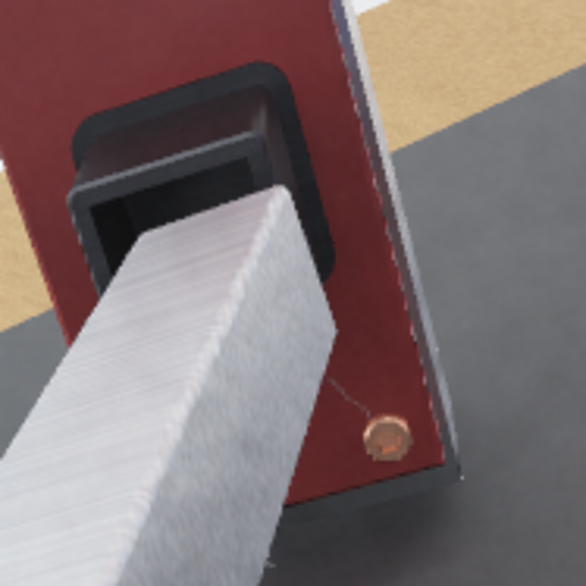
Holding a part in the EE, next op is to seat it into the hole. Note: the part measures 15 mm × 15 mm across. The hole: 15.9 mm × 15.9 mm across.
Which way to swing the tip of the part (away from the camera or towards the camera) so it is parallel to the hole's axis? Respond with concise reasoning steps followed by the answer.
If it were straight, the part would be seen about 17° from end-on
It's seen about 21° from end-on
Its rear end leans 21 - 17 = 4° away from the camera, so its tip points towards the camera
=> away

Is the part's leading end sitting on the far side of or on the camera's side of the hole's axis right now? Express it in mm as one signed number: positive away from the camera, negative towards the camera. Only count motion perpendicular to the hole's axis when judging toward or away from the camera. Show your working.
Tip at (237, 287), hole at (192, 262)
Gap along the axis ≈ 8.9 mm
Pushed straight in, it lands at (241, 260)
Its miss has a component of 12.0 px towards the camera
Scale that way ≈ 10.42 px/mm
Offset = 12.0 / 10.42 = 1.2 mm
=> -1.2

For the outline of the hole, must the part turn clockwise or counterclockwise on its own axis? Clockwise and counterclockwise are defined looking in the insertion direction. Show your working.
Across its tip, its midline runs from (163, 312) to (313, 262)
Matched to the hole, that would run from (161, 307) to (314, 267)
So it's rolled about 4° counterclockwise
=> clockwise

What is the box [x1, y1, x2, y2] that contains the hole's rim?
[88, 156, 293, 362]

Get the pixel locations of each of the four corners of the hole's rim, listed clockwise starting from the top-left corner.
(88, 206), (247, 156), (293, 317), (140, 362)

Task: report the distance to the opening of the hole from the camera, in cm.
19.0 cm

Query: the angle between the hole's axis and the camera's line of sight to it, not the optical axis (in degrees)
17

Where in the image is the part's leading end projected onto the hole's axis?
(186, 290)
